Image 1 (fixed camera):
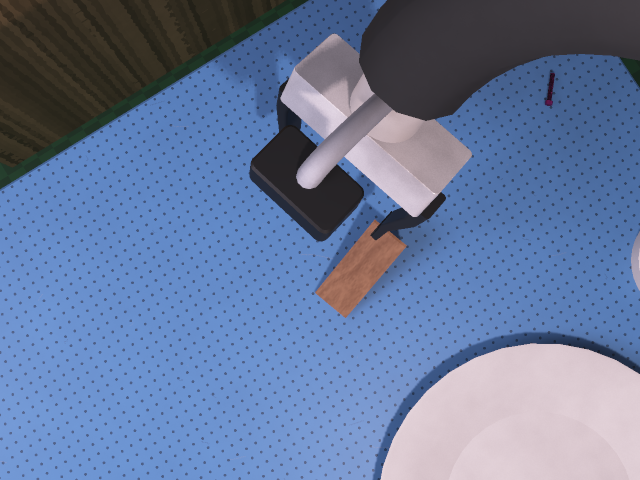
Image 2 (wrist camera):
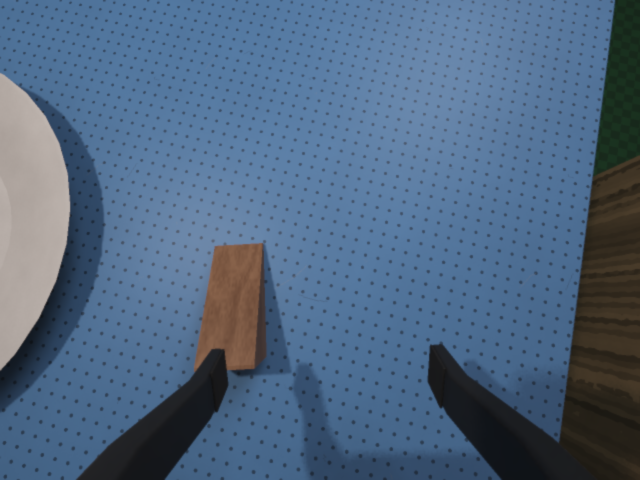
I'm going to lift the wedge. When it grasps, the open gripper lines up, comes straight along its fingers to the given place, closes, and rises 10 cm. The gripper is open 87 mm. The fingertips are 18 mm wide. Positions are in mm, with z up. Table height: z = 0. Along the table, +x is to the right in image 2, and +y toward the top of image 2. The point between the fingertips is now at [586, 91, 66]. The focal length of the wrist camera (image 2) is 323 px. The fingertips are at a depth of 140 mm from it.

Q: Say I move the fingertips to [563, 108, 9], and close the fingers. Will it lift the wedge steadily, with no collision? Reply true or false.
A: false

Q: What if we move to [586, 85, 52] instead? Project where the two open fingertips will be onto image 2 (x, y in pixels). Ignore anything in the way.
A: [235, 372] and [419, 369]

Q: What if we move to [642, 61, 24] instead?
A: [350, 409] and [512, 406]

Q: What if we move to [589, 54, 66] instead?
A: [229, 460] and [441, 456]

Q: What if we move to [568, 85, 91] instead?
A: [154, 398] and [401, 394]

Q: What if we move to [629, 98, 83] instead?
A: [326, 355] and [556, 350]
